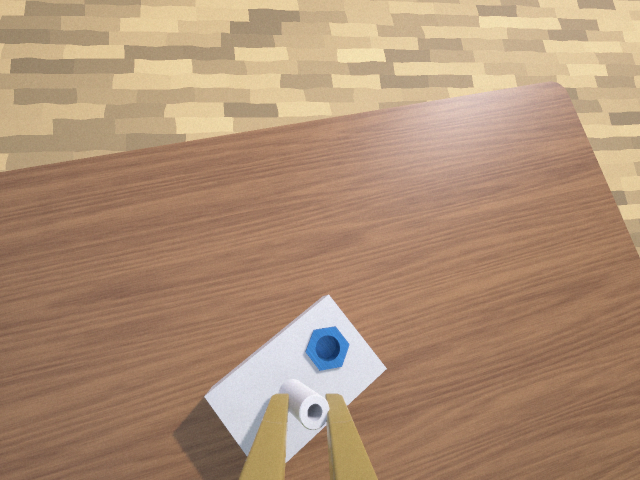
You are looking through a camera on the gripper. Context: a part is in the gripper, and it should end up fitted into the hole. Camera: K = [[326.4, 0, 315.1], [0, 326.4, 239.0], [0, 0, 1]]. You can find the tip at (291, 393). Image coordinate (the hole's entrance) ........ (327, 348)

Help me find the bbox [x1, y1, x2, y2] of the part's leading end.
[278, 379, 303, 407]

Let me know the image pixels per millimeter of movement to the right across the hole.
2.0

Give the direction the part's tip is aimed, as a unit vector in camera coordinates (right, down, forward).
[-0.35, 0.20, 0.92]

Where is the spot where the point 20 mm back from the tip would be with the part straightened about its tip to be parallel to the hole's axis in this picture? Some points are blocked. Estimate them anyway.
(294, 405)

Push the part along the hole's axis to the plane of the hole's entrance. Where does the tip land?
(290, 389)

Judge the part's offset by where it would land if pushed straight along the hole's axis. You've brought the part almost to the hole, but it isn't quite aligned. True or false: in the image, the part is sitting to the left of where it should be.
True

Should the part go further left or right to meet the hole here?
right

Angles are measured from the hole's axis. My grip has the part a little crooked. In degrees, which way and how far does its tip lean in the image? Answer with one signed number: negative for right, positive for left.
13°

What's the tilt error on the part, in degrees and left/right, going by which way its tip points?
13° left

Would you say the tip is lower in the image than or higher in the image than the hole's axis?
lower

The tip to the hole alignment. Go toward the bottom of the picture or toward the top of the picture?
up
